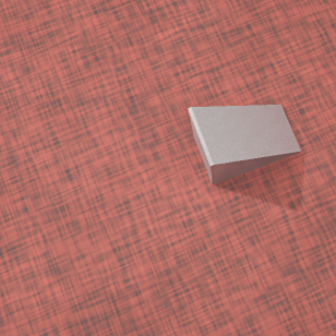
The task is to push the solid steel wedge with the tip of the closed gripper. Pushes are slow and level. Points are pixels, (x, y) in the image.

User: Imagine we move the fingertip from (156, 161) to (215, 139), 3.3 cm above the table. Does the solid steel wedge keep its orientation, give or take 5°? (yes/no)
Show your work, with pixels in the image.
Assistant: In the image, it goes mostly right.
The center of mass is at (235, 141). Projected to the push's height, it's at (235, 132).
The push's line passes through the center of mass.
Pushing right, through the center of mass, slides it with almost no turn.
Answer: yes
